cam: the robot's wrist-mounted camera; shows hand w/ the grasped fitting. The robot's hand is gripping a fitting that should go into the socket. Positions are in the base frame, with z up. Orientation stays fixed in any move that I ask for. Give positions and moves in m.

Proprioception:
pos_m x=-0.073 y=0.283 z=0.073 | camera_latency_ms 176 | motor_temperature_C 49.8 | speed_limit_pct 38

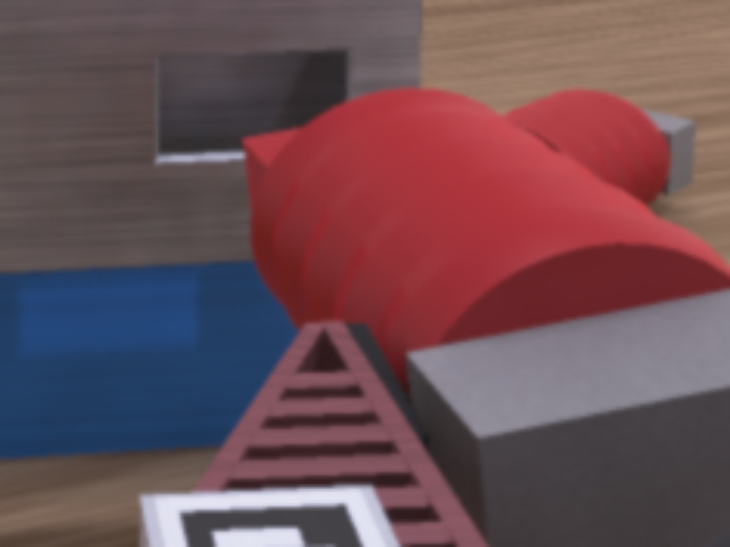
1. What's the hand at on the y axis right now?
0.283 m
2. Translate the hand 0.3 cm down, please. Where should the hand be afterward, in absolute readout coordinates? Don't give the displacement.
x=-0.073 y=0.283 z=0.070
